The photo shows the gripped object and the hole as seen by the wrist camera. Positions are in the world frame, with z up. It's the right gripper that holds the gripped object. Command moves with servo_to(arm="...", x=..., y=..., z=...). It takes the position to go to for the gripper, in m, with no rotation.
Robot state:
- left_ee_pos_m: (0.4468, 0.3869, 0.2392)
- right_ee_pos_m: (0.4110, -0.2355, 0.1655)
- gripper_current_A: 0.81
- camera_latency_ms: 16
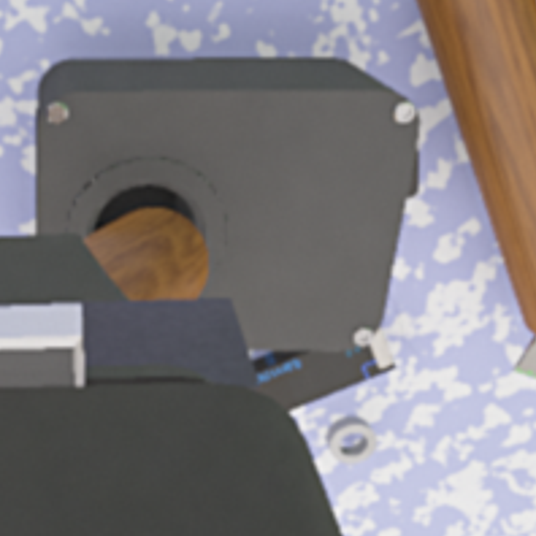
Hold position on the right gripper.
servo_to(arm="right", x=0.4110, y=-0.2355, z=0.1655)
